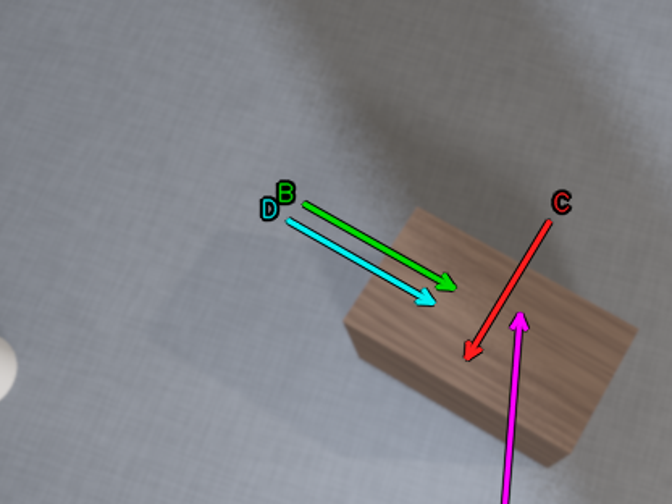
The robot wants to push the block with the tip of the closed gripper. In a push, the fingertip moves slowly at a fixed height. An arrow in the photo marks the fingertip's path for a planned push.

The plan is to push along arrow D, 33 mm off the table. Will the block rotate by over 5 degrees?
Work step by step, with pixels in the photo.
The push goes from (288, 220) to (432, 302).
In the photo, it goes mostly right.
The center of mass is at (485, 344). Projected to the push's height, it's at (488, 335).
The push's line passes through the center of mass.
Pushing right, through the center of mass, slides it with almost no turn.
Answer: No
